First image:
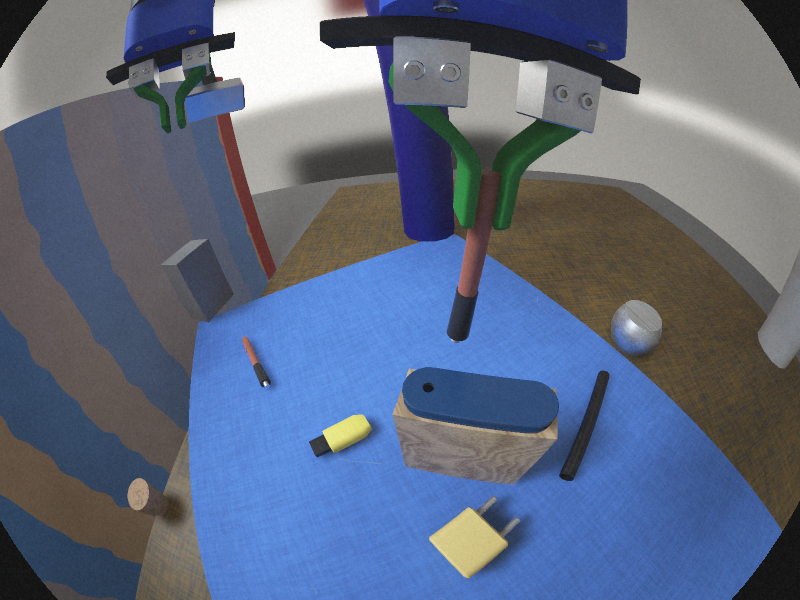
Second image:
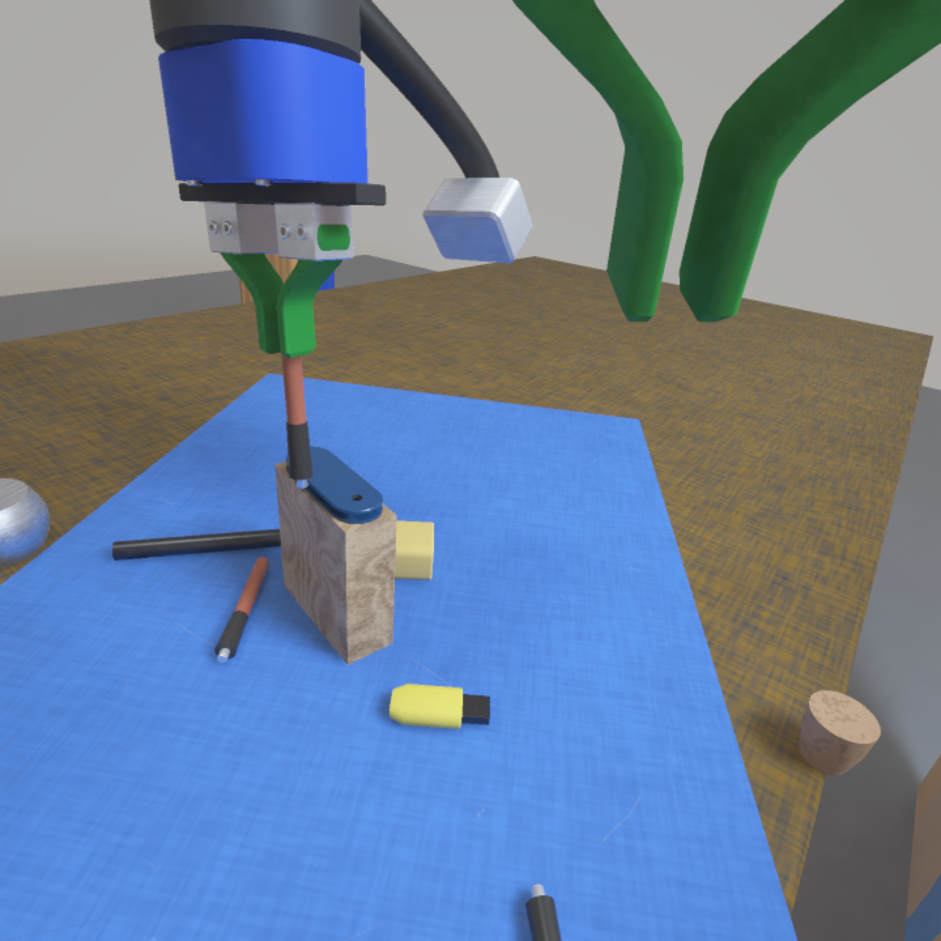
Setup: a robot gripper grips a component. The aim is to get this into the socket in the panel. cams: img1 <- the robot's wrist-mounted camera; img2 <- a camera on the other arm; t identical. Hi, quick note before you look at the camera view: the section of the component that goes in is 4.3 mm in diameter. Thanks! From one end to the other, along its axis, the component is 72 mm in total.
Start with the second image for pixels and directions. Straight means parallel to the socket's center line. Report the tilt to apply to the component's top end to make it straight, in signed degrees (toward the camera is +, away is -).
+7°

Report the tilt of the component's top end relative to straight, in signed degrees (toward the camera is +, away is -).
-7°

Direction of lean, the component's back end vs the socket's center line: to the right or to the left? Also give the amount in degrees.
left, 2 degrees

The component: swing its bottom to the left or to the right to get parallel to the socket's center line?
left

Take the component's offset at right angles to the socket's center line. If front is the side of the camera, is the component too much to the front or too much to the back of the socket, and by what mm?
Too much to the front, 2.9 mm.
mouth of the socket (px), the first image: (428, 387)
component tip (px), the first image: (456, 339)
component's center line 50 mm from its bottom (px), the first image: (478, 237)
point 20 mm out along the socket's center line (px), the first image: (427, 357)
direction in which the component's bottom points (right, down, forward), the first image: [0.00, 0.75, 0.66]
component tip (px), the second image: (302, 486)
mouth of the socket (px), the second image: (357, 497)
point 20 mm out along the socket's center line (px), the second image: (356, 456)
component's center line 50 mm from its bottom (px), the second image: (292, 366)
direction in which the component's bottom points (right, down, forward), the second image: [-0.03, 0.92, 0.38]
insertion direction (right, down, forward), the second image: [-0.08, 0.88, 0.47]
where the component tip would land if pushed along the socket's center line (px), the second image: (303, 503)
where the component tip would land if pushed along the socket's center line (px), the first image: (455, 351)
